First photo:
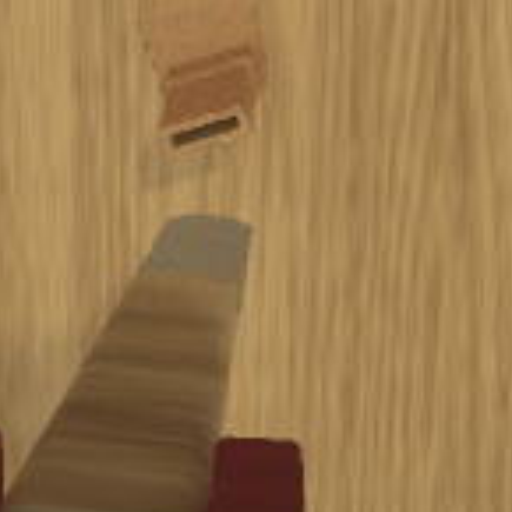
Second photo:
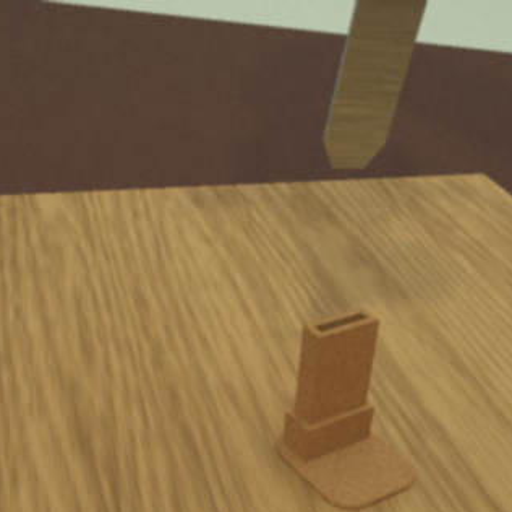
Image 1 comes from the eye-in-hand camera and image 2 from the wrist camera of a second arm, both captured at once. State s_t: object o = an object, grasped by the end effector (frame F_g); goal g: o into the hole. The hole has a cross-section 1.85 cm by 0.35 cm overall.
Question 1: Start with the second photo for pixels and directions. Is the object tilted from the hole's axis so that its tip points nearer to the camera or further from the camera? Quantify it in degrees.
14° further

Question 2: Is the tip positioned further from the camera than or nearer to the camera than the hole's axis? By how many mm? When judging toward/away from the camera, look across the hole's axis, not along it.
4.0 mm nearer

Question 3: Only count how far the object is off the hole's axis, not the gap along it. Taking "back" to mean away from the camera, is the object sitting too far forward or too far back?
too far forward

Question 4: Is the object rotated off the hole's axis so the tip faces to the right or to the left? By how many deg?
7° left

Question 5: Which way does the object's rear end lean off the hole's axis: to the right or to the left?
right

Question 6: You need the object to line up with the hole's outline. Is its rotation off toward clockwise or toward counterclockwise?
It's off toward clockwise.
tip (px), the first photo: (213, 218)
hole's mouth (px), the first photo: (204, 132)
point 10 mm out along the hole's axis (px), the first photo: (201, 147)
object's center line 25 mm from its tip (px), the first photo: (202, 249)
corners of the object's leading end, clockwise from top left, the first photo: (192, 213), (234, 217), (234, 222), (191, 218)
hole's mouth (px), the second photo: (341, 321)
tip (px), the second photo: (347, 167)
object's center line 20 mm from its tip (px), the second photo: (364, 101)
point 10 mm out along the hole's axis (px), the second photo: (345, 292)
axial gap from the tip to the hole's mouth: 50.0 mm
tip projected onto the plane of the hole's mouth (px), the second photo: (327, 326)
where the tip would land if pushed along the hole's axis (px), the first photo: (225, 124)
